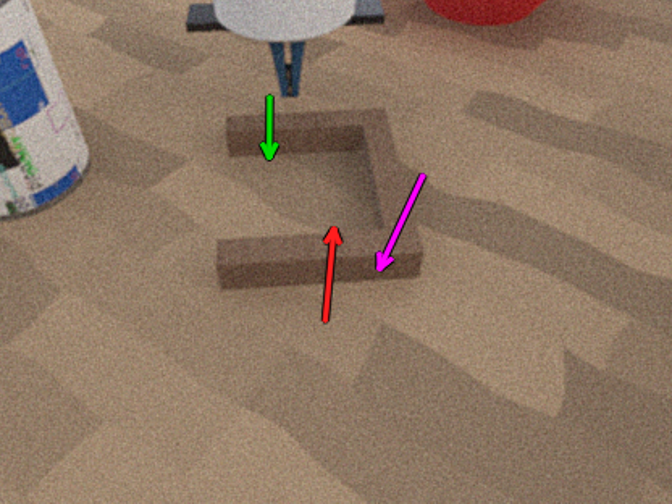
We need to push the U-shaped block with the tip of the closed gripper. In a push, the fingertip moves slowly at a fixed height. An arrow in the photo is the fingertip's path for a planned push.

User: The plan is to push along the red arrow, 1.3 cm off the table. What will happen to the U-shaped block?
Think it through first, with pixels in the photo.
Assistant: The push goes from (325, 320) to (333, 229).
In the photo, it goes mostly up.
The center of mass is at (334, 187). Projected to the push's height, it's at (334, 182).
The push's line passes through the center of mass.
Pushing up, through the center of mass, slides it with almost no turn.
Answer: It slides along with almost no turn.
